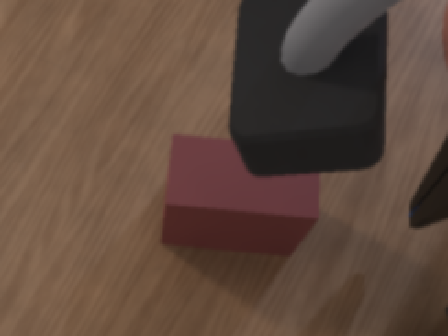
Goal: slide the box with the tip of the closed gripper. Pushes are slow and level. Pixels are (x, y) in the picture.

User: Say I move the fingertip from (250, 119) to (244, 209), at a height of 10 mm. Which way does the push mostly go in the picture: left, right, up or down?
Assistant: down

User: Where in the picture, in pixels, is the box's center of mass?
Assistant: (235, 199)

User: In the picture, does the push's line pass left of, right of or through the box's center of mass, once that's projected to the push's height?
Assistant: Right of it

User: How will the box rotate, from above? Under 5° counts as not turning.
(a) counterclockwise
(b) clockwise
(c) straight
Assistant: b
